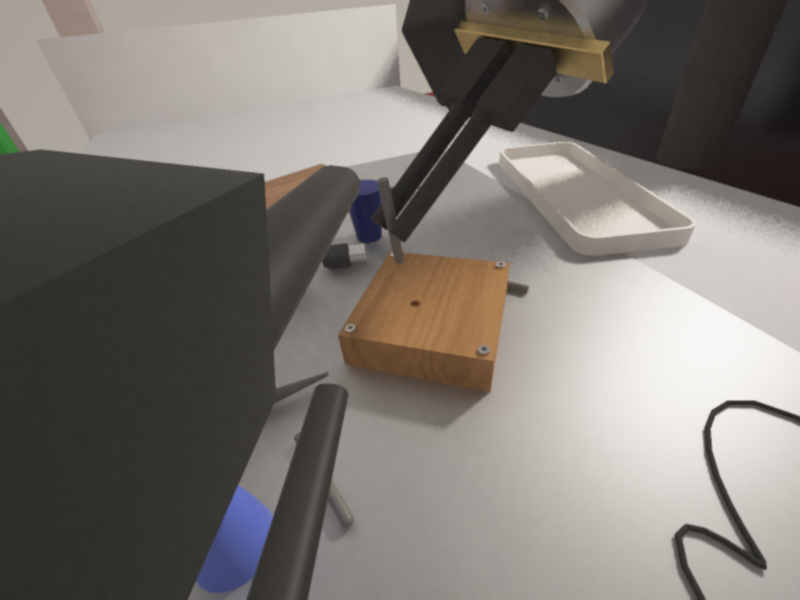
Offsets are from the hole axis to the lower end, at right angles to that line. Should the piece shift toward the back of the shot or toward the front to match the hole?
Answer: Toward the front

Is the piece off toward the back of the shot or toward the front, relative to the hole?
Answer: Toward the back

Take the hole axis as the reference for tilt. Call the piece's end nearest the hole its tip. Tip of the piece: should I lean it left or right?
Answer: Left.

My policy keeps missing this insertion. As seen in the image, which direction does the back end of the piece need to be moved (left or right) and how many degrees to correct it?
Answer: Right, 6 degrees

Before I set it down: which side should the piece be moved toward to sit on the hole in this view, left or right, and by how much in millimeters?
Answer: Right, 7.1 millimeters

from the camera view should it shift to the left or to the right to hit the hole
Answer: to the right
